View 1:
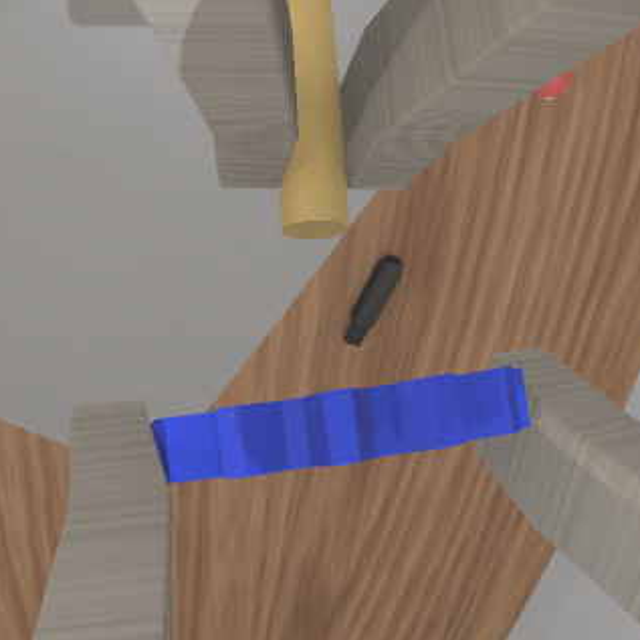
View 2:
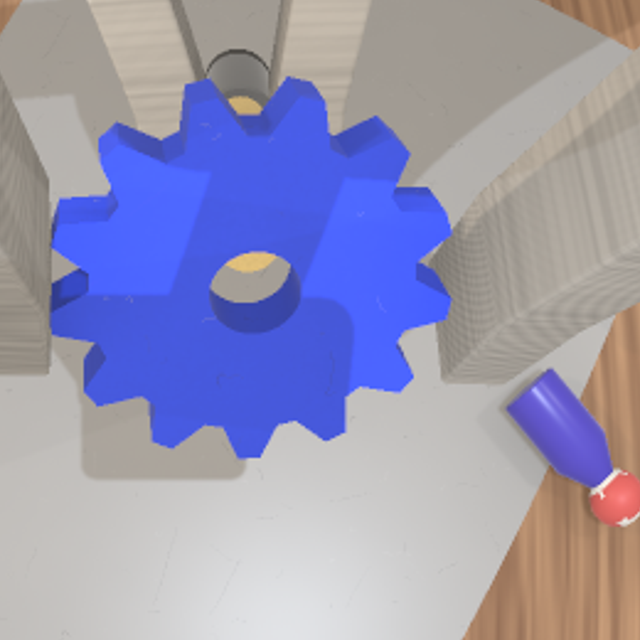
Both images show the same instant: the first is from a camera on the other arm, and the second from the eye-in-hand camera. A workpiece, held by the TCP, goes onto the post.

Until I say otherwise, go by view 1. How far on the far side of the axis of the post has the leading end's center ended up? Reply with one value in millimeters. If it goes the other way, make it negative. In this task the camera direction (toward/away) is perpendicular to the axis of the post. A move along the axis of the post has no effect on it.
-9.9
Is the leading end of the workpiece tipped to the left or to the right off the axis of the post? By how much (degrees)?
Left, 7°
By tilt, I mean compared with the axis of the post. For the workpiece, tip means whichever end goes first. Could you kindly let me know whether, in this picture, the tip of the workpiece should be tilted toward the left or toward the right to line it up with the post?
The tip should be tilted toward the right.
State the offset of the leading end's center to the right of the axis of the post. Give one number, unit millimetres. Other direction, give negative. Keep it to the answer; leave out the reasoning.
1.7
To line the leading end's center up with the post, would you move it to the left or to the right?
Left
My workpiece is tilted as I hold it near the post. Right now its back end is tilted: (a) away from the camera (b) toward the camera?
a
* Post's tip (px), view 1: [315, 230]
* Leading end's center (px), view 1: [332, 399]
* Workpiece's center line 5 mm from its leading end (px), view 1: [337, 434]
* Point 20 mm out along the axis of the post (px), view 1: [319, 355]
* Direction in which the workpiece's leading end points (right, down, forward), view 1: [-0.12, -0.97, 0.21]
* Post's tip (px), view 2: [247, 242]
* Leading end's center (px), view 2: [246, 264]
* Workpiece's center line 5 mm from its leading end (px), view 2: [252, 282]
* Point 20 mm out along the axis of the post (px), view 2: [250, 301]
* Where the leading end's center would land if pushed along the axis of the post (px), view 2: [243, 186]
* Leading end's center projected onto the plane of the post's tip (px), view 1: [325, 211]
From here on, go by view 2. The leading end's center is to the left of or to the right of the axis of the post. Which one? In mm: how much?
Left, 0.2 mm
